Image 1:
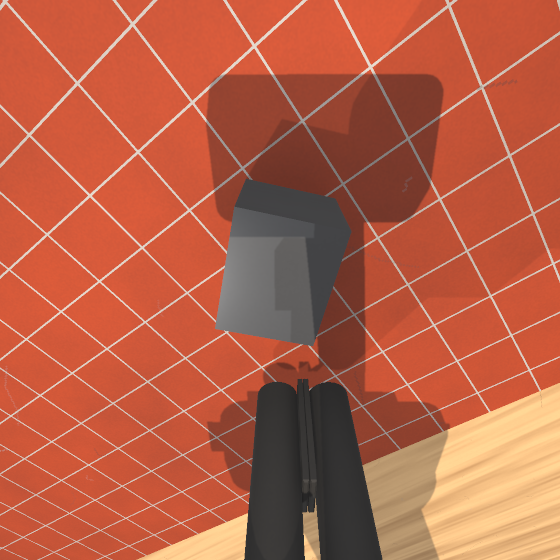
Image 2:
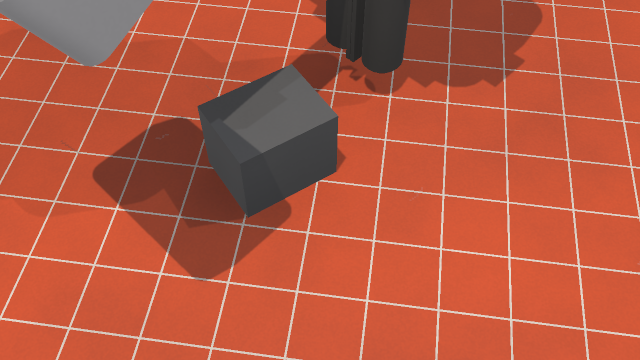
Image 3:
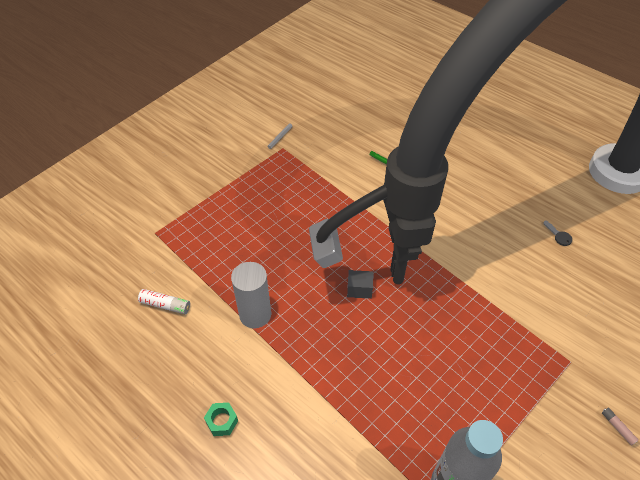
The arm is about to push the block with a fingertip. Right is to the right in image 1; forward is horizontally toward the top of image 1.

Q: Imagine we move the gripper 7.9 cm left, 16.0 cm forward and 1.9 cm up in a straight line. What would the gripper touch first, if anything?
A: The block
